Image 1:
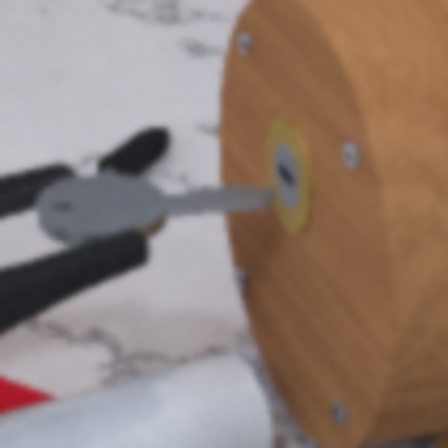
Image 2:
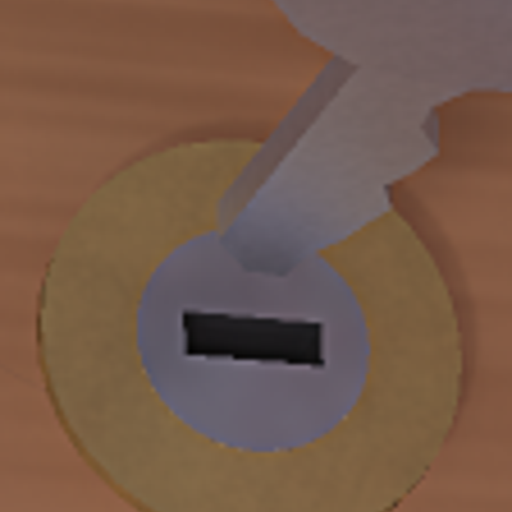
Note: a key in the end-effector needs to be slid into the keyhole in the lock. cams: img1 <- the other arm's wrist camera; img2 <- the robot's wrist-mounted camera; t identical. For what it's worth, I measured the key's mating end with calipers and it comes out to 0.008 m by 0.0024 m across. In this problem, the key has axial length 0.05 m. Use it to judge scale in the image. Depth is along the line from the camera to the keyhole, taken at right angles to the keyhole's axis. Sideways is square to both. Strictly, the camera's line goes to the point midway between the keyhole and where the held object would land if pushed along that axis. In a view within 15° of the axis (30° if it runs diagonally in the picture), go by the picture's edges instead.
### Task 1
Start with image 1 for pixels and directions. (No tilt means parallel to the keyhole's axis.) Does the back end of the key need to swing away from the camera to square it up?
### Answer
No
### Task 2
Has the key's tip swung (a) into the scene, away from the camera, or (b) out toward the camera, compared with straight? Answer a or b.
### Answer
b
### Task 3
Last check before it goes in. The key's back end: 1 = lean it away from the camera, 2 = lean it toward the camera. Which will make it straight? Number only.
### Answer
2
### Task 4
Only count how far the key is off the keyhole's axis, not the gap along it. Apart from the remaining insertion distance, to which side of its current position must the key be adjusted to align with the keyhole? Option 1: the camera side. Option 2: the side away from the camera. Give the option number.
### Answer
1
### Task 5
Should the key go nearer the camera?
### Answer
Yes
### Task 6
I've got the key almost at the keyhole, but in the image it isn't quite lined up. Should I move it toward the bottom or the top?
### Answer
top
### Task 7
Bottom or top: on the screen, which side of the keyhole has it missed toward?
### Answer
bottom
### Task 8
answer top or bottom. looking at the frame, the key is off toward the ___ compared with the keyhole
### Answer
bottom
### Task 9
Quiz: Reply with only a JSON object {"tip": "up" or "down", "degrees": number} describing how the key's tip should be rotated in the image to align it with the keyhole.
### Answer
{"tip": "up", "degrees": 3.2}
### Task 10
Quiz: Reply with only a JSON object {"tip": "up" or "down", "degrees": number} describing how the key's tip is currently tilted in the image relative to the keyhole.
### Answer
{"tip": "down", "degrees": 3.2}
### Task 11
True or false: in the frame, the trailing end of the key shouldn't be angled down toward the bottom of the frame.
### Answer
False
